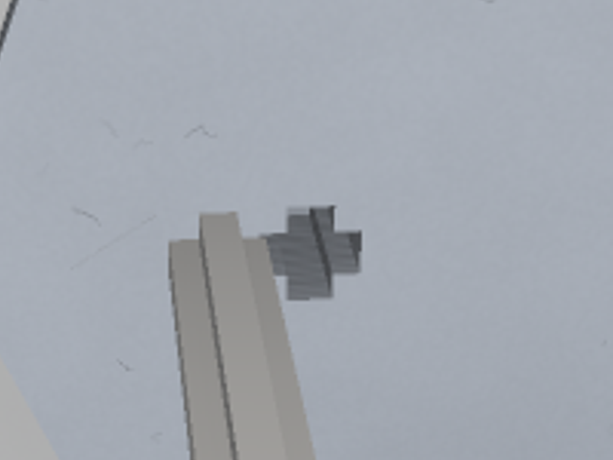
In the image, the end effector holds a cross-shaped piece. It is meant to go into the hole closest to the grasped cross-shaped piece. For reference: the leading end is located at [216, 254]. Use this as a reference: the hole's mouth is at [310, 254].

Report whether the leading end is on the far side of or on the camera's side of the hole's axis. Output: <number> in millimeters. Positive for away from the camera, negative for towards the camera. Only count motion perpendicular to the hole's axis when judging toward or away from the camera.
-6.6

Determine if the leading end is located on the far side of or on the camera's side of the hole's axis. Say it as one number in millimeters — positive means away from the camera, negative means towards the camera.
-6.6

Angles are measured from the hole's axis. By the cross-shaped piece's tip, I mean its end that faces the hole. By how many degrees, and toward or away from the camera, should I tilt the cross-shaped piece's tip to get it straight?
5.7 degrees, away from the camera.

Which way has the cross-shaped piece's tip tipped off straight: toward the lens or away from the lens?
Toward the lens, by 5.7°.

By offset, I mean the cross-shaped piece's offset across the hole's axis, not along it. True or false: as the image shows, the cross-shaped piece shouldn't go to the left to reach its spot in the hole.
True

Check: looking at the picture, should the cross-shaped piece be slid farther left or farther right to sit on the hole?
Farther right

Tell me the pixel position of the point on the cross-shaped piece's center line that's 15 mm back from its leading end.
[231, 342]

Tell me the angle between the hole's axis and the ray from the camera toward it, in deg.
25.6

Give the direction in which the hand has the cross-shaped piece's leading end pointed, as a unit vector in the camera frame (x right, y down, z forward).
[-0.06, -0.57, 0.82]

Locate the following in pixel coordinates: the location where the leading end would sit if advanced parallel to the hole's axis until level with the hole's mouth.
[211, 212]

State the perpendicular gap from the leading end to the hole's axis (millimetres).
11.1
